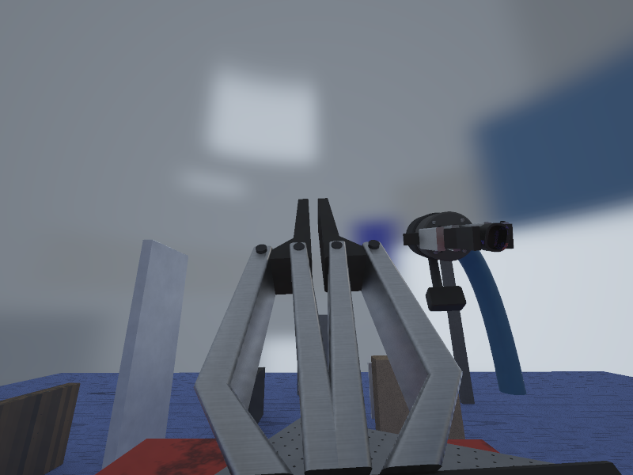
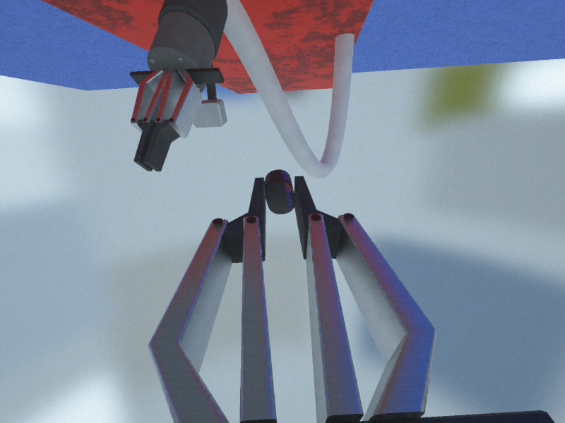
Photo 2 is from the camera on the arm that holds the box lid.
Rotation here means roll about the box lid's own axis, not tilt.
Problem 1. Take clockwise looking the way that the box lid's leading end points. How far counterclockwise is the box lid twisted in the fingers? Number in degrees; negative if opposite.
12.0

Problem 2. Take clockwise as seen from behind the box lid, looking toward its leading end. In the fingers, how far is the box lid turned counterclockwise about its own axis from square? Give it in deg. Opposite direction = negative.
12.0
